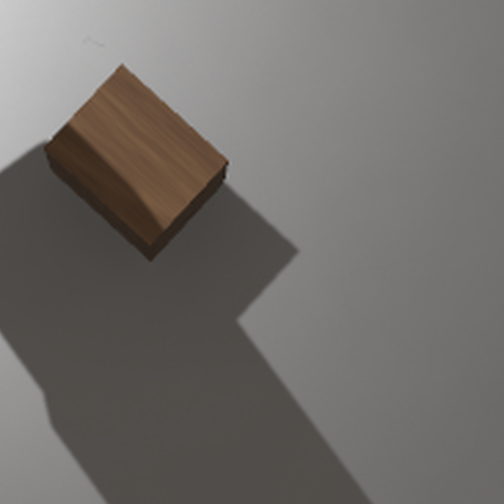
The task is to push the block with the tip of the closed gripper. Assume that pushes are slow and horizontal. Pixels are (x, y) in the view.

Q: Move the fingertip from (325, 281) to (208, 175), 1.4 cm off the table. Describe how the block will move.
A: It slides, and turns counterclockwise by about 20° (seen from above).
